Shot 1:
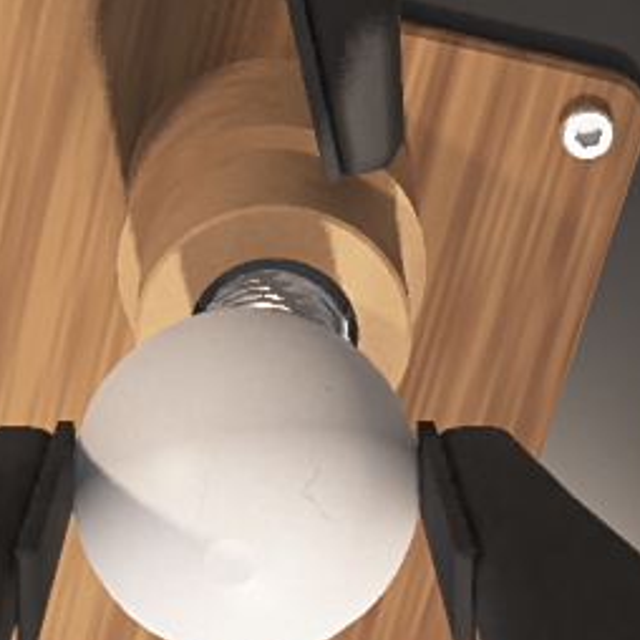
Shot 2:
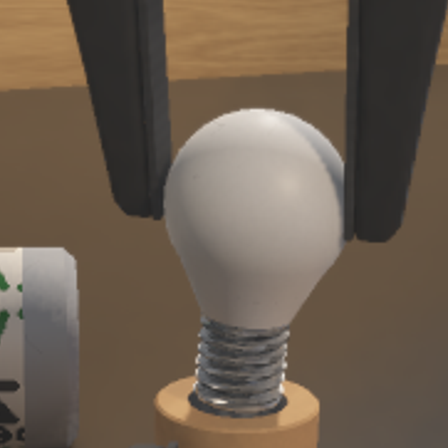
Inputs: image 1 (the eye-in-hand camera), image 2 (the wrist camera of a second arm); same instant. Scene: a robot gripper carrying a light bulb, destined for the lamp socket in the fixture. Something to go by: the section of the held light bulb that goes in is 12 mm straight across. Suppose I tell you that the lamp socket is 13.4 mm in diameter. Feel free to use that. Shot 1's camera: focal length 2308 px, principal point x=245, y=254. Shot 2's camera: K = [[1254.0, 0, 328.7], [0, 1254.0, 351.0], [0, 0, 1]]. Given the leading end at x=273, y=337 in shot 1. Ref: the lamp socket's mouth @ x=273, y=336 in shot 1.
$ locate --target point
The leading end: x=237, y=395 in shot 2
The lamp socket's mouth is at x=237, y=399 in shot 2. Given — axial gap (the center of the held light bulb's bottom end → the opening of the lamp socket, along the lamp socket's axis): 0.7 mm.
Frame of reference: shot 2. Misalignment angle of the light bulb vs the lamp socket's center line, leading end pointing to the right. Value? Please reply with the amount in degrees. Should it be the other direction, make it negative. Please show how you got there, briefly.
Leading end at x=237, y=395
30 mm back along its center line: x=262, y=176
If it were straight, that would be at x=246, y=171
The difference has a component of 15.9 px to the right
At about 8.04 px/mm, that's 15.9 / 8.04 = 2.0 mm
Its rear end leans asin(2.0 / 30) = 4° that way, so its leading end points to the left
Answer: -4
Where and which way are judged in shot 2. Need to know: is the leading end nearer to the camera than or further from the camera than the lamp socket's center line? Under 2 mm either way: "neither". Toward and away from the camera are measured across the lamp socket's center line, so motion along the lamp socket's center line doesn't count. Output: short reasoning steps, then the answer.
Shot 2: leading end at x=237, y=395, lamp socket at x=237, y=399
Shot 1: leading end at x=273, y=337, lamp socket at x=273, y=336
Let g be the gap along the axis, d the offset away from shot 2's camera, and s the offset to the right in shot 2
s ≈ -0.1 mm
In shot 2 it looks 0.6 mm out along the axis: 0.94 g + 0.35 d = 0.6
In shot 1 it looks 0.1 mm out along the axis: 0.42 g + 0.88 d + 0.22 s = 0.1
Solving: g = 0.7 mm, d = -0.2 mm
Answer: neither
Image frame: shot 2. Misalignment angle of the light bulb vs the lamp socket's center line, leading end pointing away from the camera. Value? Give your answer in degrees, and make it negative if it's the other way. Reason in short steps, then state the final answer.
If it were straight, the light bulb would be seen about 70° from end-on
It's seen about 65° from end-on
Its rear end leans 70 - 65 = 5° nearer to the camera, so its leading end points further from the camera
Answer: +5
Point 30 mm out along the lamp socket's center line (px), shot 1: x=278, y=526
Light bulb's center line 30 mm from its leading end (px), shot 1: x=241, y=506
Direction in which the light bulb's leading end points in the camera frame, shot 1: [0.08, -0.34, 0.94]
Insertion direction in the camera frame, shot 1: [0.00, -0.39, 0.92]
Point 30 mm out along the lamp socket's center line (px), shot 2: x=246, y=176
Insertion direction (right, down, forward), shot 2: [-0.06, 0.95, 0.31]
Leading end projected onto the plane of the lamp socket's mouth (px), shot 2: x=237, y=400
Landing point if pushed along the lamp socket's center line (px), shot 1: x=273, y=333
